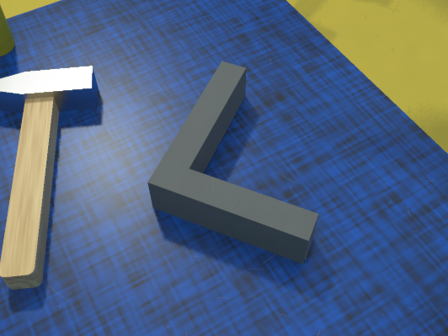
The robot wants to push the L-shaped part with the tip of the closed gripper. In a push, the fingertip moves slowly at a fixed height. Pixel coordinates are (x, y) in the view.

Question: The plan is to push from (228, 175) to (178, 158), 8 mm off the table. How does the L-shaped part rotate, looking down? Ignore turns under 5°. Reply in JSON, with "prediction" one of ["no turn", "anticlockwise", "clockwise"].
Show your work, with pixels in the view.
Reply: In the view, it goes mostly left.
The center of mass is at (218, 166). Projected to the push's height, it's at (219, 173).
The push's line passes through the center of mass.
Pushing left, through the center of mass, slides it with almost no turn.
Answer: {"prediction": "no turn"}
